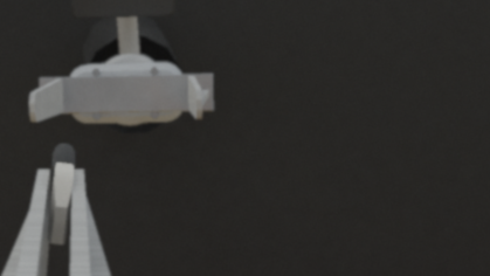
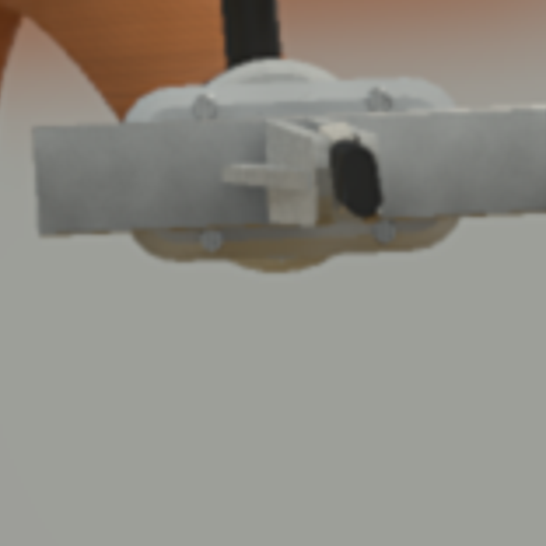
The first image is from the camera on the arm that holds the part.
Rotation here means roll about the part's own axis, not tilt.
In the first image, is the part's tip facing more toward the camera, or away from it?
Away

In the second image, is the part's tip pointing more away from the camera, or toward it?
Toward

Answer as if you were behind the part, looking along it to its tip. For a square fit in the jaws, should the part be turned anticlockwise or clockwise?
Anticlockwise

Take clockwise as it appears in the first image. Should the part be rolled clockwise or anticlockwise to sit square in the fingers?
Anticlockwise
